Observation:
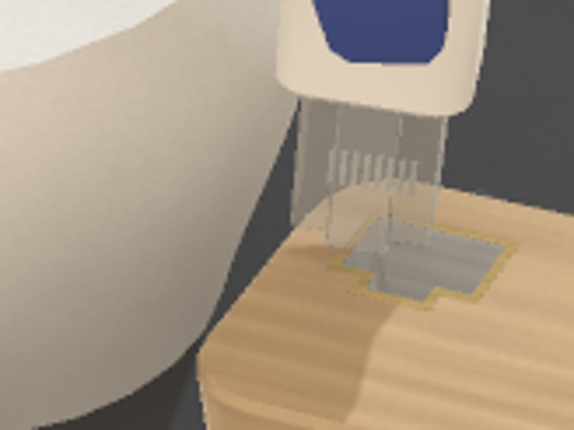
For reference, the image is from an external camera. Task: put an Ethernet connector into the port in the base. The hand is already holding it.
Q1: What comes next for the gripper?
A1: Tilt the Ethernet connector's rear end 11° left, pivoting on its tip. Turn it 18° clockwise, as seen from its rear end. Shift the Ethernet connector 5 mm right and 3 mm toward the camera. Then guide it straight in.
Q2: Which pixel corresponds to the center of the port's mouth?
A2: [424, 255]
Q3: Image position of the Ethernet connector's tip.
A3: [364, 215]
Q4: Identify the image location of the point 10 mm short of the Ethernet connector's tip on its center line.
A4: [374, 117]
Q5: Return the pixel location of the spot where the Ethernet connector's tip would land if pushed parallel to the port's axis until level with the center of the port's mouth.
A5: [367, 243]
